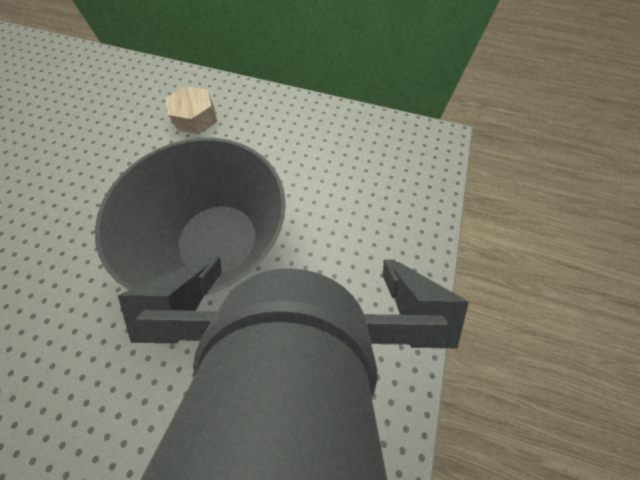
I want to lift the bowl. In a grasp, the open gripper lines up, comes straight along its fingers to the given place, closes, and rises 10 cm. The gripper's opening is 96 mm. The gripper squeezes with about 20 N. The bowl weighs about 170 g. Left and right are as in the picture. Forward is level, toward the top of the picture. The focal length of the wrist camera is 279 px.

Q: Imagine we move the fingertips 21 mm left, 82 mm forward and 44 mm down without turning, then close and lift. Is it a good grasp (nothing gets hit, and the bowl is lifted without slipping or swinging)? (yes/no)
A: no

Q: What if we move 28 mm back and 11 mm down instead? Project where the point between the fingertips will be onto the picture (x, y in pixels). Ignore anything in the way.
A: (301, 317)

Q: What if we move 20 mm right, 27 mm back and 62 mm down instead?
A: (330, 327)

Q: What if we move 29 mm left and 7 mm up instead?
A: (250, 261)

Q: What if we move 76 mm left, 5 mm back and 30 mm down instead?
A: (192, 286)

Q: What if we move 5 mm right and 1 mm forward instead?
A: (309, 265)

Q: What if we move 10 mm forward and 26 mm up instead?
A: (300, 232)

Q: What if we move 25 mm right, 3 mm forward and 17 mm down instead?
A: (342, 270)

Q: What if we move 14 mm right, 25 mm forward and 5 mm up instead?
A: (325, 224)
